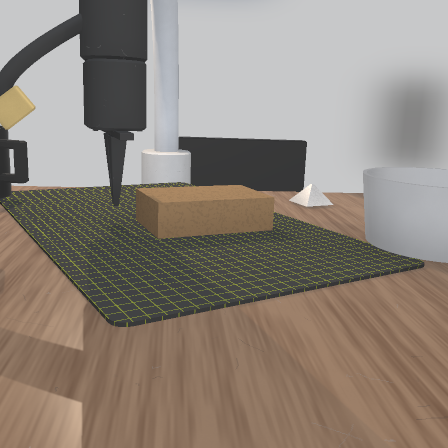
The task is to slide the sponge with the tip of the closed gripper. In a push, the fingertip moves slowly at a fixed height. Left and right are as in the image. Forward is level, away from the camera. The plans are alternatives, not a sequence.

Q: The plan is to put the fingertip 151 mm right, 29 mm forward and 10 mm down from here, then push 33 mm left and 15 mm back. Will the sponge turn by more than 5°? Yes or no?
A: No

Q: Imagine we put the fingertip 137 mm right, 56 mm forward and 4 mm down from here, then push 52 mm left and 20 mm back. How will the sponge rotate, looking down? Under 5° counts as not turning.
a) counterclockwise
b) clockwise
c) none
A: a

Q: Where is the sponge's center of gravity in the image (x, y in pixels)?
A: (203, 209)

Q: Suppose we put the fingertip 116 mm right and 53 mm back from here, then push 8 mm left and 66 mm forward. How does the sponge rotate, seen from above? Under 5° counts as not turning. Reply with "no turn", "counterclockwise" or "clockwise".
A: counterclockwise

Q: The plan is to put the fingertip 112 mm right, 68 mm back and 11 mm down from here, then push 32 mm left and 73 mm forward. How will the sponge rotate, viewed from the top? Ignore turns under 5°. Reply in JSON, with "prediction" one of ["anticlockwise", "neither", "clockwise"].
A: {"prediction": "neither"}

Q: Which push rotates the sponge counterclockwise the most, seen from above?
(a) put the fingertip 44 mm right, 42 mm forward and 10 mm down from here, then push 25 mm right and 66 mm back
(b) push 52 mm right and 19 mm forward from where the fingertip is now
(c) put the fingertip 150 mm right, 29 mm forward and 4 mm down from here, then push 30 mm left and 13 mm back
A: (a)

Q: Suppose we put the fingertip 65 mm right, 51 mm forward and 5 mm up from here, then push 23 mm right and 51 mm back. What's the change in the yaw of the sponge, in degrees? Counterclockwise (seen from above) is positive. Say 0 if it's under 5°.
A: -11

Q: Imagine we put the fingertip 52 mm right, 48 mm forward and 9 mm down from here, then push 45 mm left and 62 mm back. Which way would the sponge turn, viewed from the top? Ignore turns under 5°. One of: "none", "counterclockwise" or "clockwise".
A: counterclockwise
